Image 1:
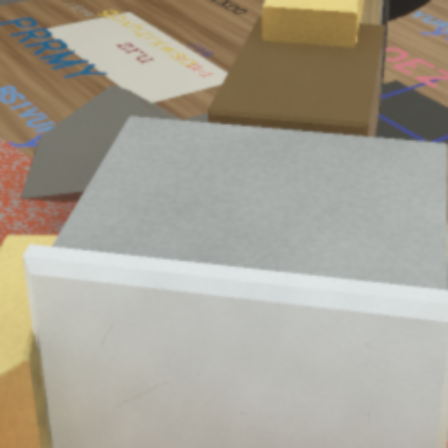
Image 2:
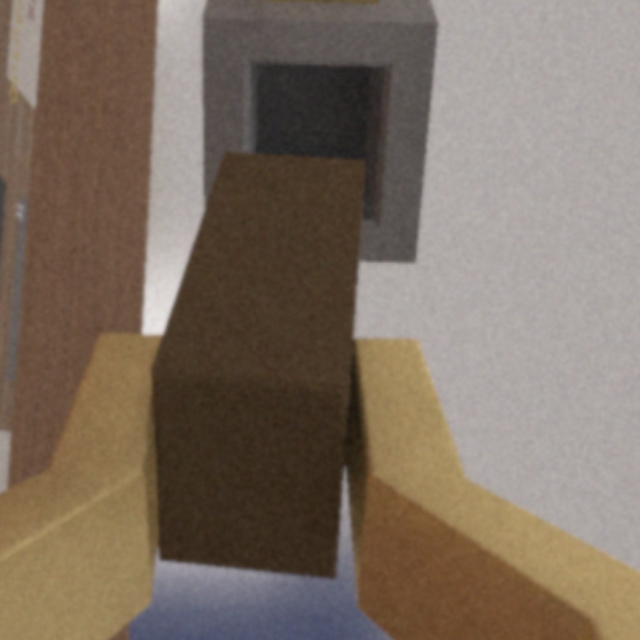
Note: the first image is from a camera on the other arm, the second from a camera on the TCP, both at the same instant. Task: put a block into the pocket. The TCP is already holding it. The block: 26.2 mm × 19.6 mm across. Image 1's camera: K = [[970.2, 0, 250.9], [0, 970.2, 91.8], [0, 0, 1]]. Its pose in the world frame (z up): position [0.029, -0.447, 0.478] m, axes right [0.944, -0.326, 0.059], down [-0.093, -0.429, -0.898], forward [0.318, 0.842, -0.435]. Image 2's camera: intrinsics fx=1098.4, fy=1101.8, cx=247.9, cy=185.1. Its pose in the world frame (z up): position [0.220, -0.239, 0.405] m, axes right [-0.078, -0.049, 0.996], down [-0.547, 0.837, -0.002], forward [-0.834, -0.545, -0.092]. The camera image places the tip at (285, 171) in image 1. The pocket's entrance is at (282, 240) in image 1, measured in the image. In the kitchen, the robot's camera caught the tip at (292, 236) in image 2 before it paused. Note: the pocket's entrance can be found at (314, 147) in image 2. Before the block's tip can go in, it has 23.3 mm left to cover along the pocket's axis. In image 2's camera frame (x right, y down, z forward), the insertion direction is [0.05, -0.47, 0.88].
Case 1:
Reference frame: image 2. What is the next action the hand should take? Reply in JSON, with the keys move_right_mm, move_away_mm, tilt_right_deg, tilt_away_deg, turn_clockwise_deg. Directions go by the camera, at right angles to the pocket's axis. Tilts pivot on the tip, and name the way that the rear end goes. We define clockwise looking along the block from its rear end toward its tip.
{"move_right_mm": 3.3, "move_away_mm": -2.9, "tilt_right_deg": 5, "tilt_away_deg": 0, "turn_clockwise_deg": 0}
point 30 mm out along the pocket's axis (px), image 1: (308, 136)
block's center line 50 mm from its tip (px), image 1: (319, 64)
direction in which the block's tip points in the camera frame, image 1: [-0.18, 0.38, -0.91]
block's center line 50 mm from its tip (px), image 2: (247, 478)
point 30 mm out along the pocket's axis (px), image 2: (315, 242)
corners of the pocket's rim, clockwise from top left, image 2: (250, 65), (385, 69), (373, 223), (249, 219)
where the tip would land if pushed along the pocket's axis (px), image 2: (293, 163)
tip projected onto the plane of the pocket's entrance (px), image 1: (261, 256)
